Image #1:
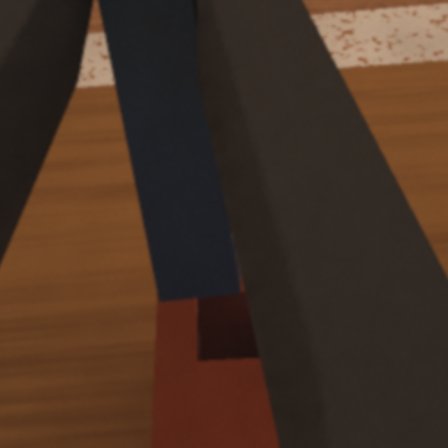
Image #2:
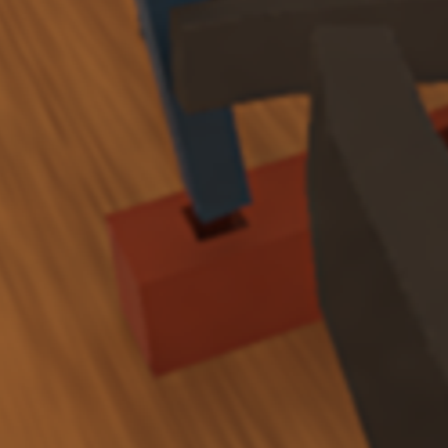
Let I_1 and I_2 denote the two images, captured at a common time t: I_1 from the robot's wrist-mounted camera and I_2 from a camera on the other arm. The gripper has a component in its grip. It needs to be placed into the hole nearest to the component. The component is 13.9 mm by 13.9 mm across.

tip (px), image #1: (201,269)
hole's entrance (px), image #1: (236,324)
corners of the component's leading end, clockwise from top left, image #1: (164,247), (240,239), (241,293), (159,302)
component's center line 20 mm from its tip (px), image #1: (183,172)
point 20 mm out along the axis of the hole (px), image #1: (232,242)
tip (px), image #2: (217,194)
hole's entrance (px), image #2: (214,216)
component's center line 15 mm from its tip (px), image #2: (208,156)
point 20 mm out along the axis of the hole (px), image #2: (209,161)
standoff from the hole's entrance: 13.7 mm
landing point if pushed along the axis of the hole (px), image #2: (221,231)
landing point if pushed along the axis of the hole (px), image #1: (205,324)
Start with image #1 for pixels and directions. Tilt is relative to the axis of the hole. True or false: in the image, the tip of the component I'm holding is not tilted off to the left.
True
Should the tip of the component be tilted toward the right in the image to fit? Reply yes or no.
no
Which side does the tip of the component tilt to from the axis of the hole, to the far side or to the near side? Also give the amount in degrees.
near side, 7°
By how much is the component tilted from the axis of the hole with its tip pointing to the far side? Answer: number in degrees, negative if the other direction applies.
-7
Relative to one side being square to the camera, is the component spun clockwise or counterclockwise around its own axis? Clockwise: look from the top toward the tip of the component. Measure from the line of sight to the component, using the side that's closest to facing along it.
clockwise
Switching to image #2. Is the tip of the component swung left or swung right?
It's swung right.
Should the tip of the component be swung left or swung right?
It should be swung left.
